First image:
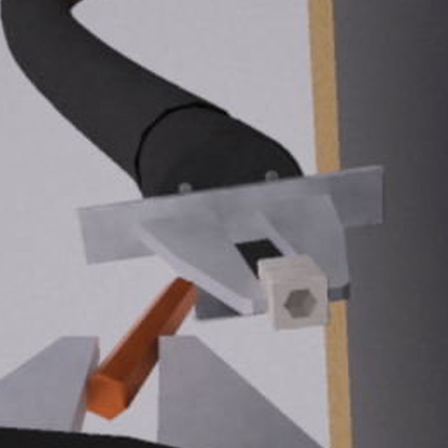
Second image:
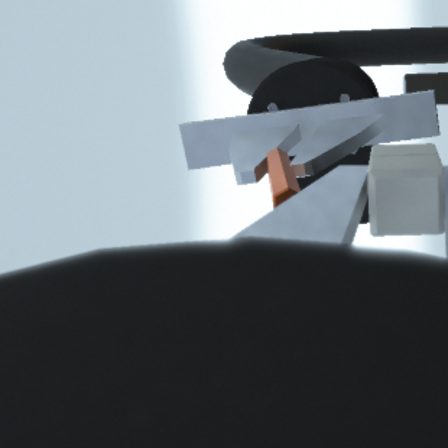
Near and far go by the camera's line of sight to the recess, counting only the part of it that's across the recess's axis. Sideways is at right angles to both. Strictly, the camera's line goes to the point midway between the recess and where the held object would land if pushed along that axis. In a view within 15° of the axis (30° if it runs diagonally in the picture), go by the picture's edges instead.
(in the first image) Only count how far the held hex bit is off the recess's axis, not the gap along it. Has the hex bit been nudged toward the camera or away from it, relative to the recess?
Toward it
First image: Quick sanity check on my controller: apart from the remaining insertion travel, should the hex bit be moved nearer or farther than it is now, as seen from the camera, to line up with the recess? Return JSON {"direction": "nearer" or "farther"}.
{"direction": "farther"}
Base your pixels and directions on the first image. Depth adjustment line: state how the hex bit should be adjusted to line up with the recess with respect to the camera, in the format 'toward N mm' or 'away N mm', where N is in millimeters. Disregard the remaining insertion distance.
away 18.5 mm
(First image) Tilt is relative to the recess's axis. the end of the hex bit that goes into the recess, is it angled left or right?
right
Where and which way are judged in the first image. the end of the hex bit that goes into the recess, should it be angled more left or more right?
left
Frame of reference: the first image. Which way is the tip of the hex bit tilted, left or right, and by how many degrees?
Right, 13 degrees
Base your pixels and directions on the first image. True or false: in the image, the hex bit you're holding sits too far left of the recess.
True
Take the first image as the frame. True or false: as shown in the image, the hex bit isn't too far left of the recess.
False
